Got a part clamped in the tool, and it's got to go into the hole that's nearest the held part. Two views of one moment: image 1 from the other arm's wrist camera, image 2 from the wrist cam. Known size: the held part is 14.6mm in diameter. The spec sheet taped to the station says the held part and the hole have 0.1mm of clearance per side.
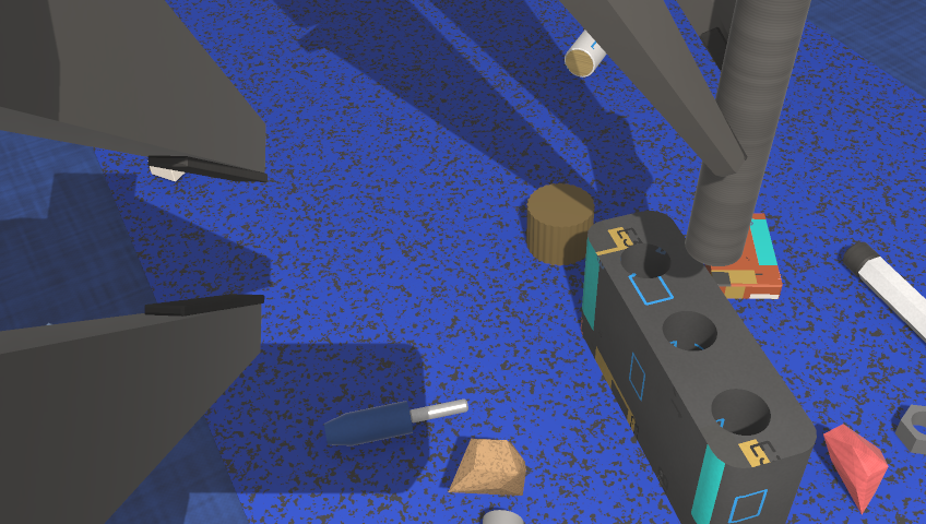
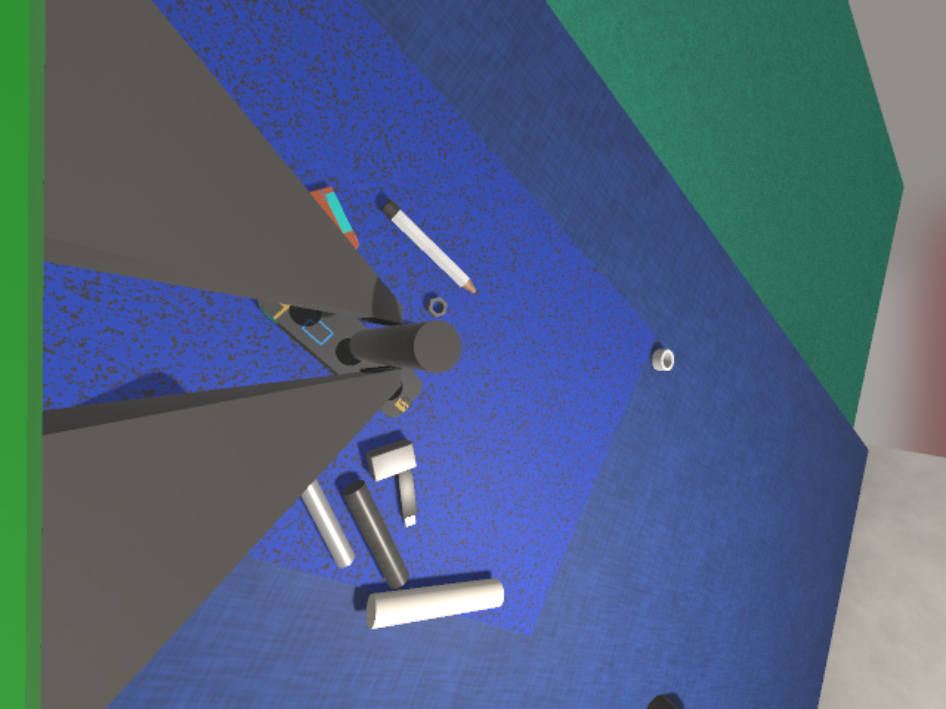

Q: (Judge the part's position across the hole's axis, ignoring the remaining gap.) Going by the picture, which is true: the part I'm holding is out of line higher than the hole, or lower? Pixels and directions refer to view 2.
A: higher
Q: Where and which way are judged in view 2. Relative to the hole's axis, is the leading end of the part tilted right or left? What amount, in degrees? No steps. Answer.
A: 1.7° left
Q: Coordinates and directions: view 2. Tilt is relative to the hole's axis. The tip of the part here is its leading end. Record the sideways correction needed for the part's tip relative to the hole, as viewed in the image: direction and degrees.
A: Right, 1.7°
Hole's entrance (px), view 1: [689, 330]
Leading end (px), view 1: [713, 246]
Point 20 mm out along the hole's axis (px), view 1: [699, 279]
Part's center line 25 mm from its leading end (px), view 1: [731, 170]
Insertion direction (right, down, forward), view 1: [0.03, 0.72, 0.70]
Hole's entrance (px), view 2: [350, 351]
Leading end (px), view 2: [366, 345]
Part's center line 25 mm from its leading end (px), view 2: [382, 345]
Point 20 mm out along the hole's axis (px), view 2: [358, 352]
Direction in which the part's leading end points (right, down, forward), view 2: [-0.52, -0.03, 0.85]
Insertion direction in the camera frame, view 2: [-0.50, -0.03, 0.87]
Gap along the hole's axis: 29.4 mm
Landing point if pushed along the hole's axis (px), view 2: [352, 345]
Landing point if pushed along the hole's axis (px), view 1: [698, 323]
